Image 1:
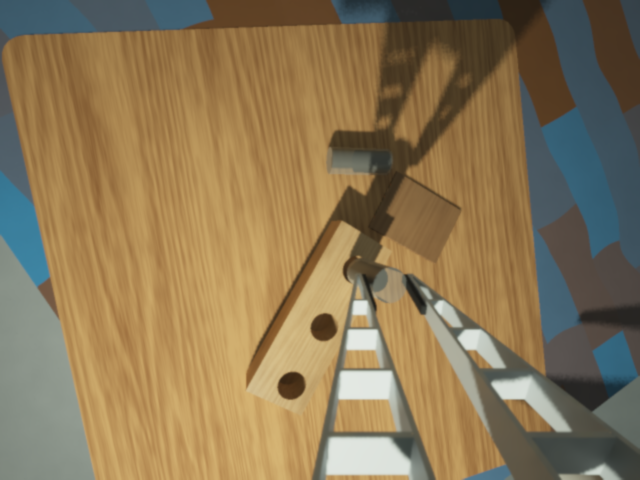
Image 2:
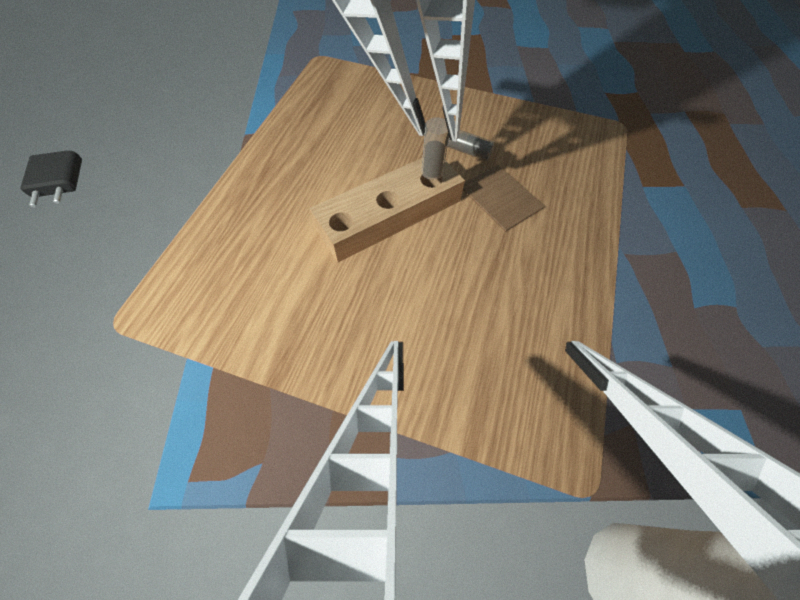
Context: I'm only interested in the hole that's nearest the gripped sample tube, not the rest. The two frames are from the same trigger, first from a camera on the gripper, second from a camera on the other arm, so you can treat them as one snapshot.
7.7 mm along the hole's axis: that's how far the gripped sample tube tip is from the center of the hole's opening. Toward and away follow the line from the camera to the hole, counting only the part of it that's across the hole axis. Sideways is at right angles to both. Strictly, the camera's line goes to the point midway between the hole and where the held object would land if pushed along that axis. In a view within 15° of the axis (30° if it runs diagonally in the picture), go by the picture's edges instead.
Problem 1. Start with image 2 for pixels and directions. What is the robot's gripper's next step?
It's lined up and straight, so slide it straight in.

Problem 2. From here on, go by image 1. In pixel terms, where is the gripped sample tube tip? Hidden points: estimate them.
x=360, y=271

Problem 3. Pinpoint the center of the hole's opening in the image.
x=356, y=270

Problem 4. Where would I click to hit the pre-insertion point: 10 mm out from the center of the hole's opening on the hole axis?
x=361, y=272

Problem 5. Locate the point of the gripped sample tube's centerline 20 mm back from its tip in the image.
x=371, y=277

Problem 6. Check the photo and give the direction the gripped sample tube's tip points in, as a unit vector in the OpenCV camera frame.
[-0.20, -0.05, 0.98]

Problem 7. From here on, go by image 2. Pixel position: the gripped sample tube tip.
x=432, y=172

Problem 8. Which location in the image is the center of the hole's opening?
x=431, y=179

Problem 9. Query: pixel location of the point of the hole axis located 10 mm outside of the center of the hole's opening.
x=432, y=170

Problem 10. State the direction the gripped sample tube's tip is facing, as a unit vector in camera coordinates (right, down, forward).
[-0.02, 0.46, 0.89]

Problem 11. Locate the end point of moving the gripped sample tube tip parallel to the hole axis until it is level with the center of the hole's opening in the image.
x=431, y=179

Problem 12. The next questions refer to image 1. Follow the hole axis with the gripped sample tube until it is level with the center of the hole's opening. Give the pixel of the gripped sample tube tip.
x=356, y=270
